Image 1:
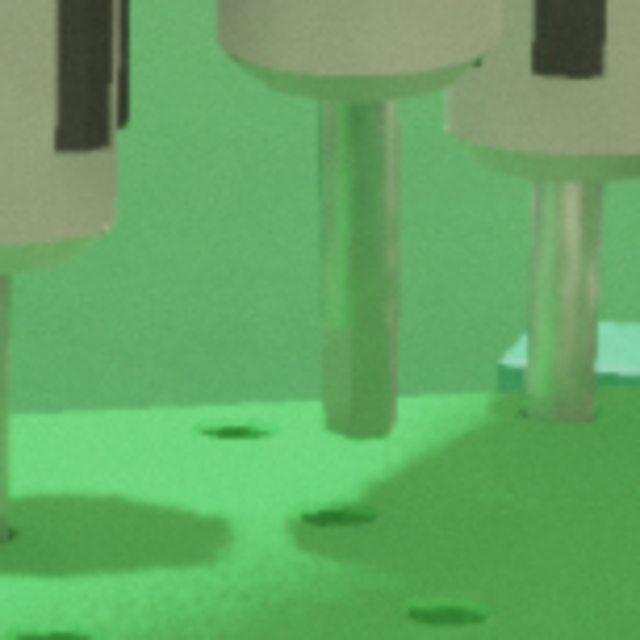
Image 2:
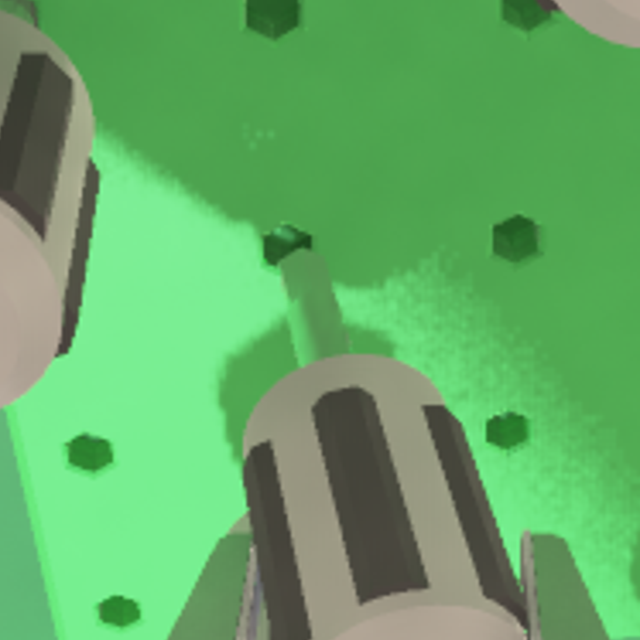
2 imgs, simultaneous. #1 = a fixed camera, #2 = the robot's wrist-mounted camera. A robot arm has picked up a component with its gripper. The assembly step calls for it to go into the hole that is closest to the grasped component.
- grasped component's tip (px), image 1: [361, 429]
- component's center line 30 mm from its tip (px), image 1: [357, 82]
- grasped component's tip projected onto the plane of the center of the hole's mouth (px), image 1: [358, 517]
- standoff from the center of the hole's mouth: 7.5 mm
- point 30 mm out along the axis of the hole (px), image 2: [294, 379]
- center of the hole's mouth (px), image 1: [333, 513]
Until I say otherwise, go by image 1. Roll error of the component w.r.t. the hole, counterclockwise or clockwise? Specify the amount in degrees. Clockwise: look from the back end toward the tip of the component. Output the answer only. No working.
0°
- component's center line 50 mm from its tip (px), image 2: [373, 537]
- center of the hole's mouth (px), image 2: [287, 251]
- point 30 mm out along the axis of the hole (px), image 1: [342, 159]
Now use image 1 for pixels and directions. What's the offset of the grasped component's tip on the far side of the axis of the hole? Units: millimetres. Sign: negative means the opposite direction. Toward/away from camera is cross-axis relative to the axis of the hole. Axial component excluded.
-1.1
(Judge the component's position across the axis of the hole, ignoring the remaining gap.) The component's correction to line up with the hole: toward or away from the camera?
Away
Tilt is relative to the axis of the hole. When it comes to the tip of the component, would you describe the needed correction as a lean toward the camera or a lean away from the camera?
Toward
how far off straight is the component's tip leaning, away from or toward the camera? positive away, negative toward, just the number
+7°
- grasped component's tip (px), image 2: [301, 267]
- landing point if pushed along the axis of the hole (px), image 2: [300, 239]
